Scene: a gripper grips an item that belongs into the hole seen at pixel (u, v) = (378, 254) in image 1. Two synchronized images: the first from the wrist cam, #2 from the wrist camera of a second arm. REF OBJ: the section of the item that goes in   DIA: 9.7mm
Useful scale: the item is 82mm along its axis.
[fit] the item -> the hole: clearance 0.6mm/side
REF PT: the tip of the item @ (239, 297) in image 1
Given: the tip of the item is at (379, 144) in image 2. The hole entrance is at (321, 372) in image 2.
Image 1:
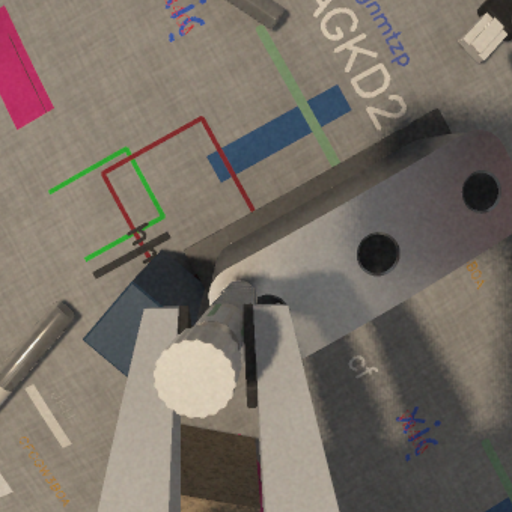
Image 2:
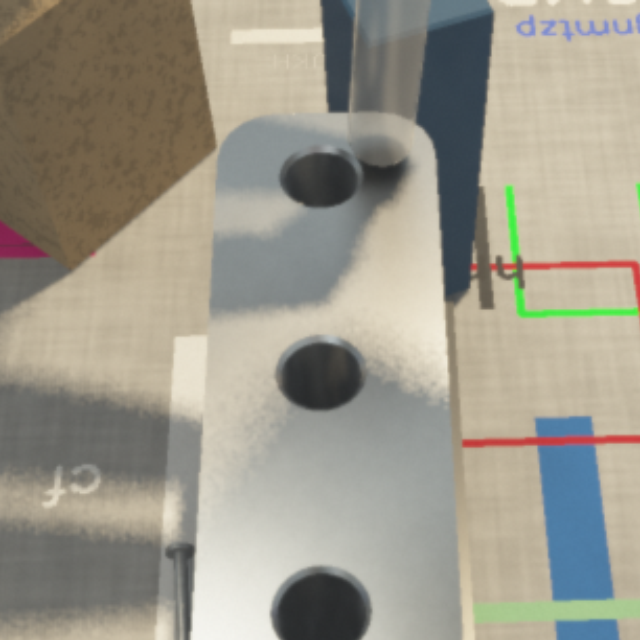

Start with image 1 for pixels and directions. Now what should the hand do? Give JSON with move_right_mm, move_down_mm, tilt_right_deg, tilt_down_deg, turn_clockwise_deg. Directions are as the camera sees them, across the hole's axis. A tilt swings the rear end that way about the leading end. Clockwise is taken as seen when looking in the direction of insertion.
{"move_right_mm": 38.1, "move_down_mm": -11.0, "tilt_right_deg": 5, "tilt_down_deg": 3, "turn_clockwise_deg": 0}
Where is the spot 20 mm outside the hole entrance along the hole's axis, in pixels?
(395, 264)
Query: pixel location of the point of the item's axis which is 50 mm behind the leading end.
(218, 335)
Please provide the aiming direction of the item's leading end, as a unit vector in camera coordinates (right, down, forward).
[0.03, 0.09, 1.00]
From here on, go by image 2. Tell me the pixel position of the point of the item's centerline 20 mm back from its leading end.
(390, 30)
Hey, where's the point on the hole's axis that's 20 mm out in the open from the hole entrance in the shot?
(312, 278)
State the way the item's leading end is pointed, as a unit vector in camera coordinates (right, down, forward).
[-0.09, 0.51, 0.85]
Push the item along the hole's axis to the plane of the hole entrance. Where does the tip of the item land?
(379, 155)
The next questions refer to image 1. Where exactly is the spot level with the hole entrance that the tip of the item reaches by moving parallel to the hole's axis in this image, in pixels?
(239, 296)
